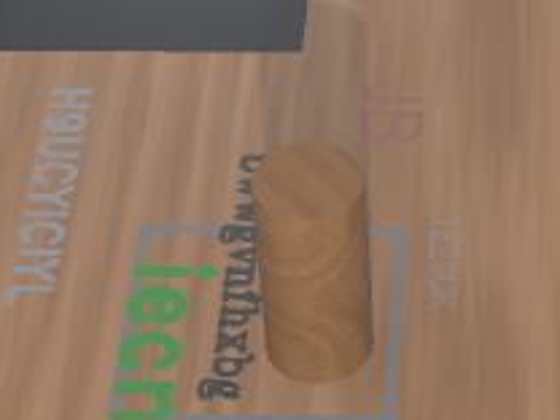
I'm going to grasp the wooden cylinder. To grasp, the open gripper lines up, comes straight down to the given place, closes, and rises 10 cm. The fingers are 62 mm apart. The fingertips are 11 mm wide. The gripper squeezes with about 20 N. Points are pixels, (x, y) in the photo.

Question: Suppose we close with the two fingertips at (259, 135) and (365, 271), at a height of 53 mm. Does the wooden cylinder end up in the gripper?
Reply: Yes.
